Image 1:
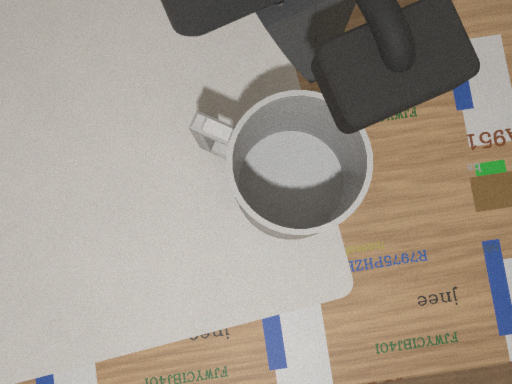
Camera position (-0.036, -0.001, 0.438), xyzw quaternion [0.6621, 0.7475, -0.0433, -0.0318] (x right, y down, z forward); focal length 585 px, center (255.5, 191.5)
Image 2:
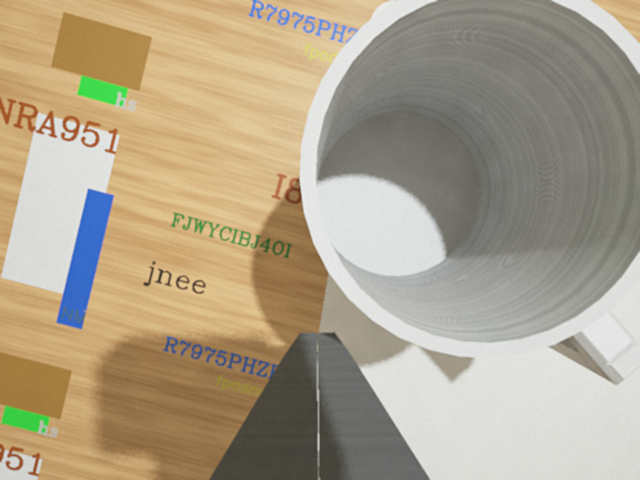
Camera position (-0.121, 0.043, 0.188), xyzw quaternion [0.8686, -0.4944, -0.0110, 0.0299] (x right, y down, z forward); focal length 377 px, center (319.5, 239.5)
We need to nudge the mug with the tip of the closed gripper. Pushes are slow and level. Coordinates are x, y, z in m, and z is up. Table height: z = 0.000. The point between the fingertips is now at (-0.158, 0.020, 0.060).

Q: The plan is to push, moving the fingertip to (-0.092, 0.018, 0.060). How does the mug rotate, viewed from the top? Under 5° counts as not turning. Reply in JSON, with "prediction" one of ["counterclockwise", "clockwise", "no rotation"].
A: {"prediction": "clockwise"}

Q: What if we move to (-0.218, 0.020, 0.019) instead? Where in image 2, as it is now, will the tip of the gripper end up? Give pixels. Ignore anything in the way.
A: (250, 423)

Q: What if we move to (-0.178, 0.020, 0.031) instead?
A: (293, 360)

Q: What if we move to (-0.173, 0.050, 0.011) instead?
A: (247, 303)

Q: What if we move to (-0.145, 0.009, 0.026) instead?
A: (354, 304)

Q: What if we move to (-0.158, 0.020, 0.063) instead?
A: (317, 346)

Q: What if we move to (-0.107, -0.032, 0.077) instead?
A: (553, 302)
